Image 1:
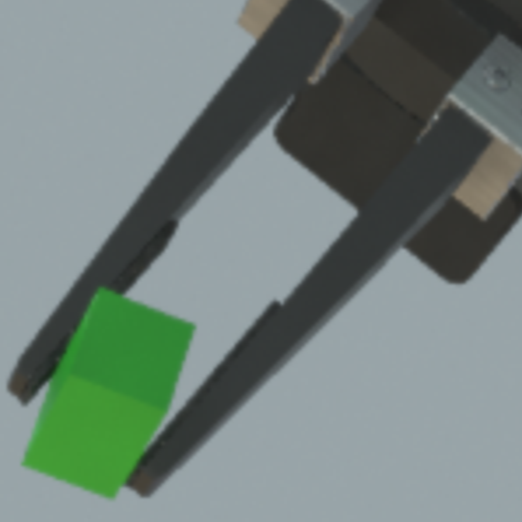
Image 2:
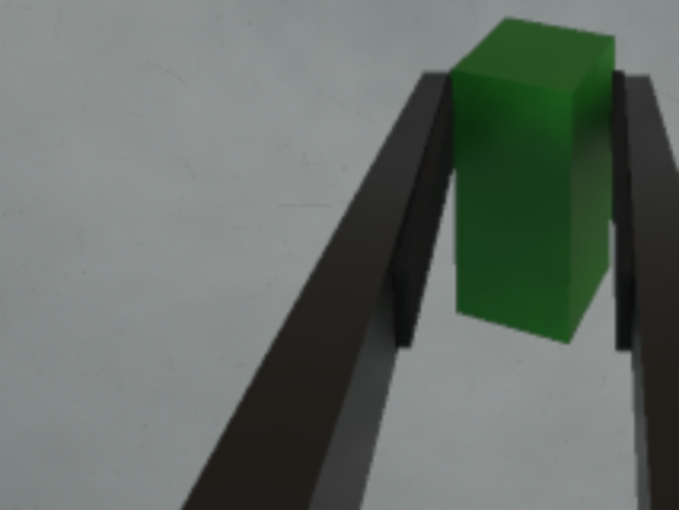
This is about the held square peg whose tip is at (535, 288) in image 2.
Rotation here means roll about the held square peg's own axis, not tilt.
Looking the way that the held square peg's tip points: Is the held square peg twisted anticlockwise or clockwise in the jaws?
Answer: Clockwise
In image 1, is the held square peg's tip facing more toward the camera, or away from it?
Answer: Toward
